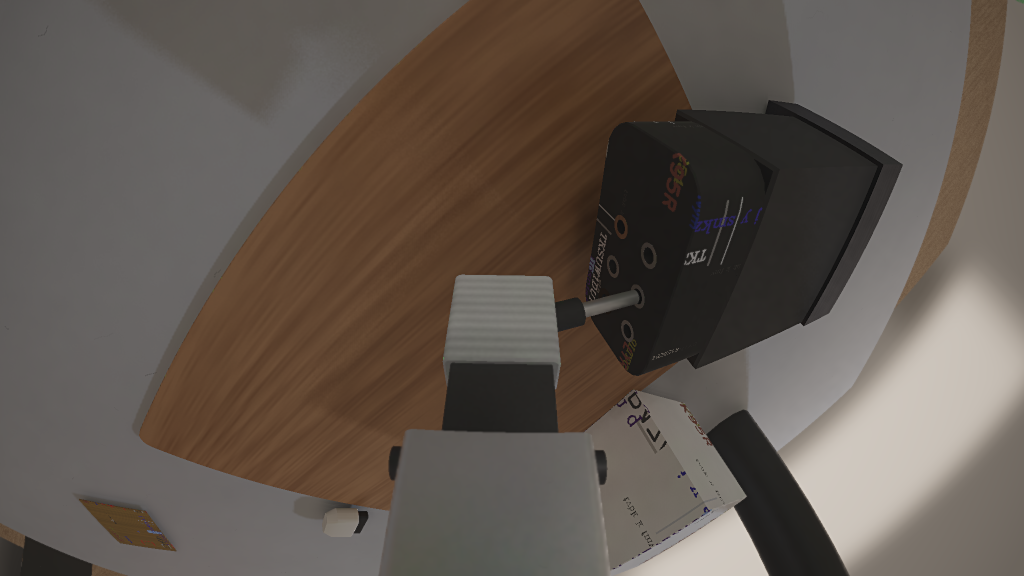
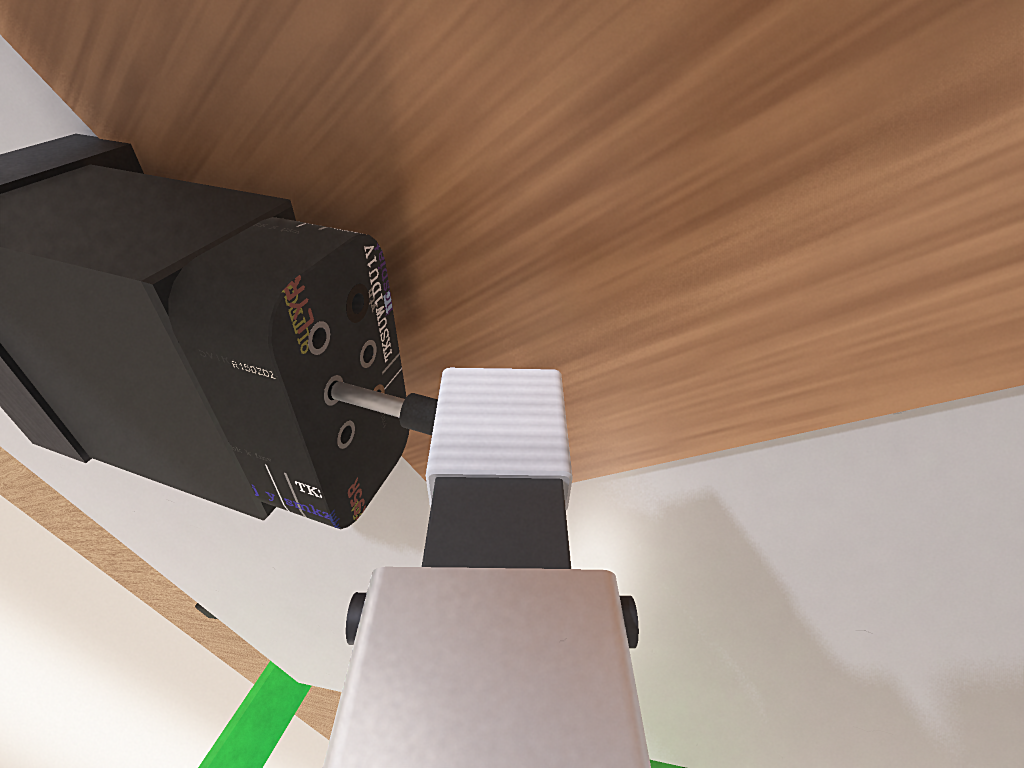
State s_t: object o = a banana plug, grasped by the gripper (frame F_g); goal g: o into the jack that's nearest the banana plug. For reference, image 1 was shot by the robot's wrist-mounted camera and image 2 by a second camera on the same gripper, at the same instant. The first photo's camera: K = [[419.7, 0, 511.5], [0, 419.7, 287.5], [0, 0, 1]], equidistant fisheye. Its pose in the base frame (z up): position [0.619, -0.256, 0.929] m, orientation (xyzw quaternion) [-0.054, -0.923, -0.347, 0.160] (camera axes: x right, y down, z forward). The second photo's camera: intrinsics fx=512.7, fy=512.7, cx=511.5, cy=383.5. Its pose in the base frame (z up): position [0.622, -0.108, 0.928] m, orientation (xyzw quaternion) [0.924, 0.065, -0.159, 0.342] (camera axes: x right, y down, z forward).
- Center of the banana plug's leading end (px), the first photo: (636, 296)
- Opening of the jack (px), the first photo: (637, 296)
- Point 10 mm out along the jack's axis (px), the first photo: (606, 304)
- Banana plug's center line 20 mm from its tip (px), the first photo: (572, 313)
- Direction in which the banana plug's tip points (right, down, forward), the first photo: [0.94, -0.21, 0.26]
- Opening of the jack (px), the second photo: (333, 390)
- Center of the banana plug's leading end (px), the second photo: (334, 389)
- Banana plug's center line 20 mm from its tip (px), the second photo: (417, 412)
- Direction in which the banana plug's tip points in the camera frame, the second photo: [-0.94, -0.23, 0.25]
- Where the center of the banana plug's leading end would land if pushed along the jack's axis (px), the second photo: (334, 389)
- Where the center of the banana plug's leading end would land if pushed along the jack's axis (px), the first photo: (637, 296)

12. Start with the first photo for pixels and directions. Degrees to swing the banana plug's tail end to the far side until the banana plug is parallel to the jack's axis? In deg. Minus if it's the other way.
0

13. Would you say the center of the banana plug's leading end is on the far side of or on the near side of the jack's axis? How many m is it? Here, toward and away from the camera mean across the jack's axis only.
Far side, 0.0002 m
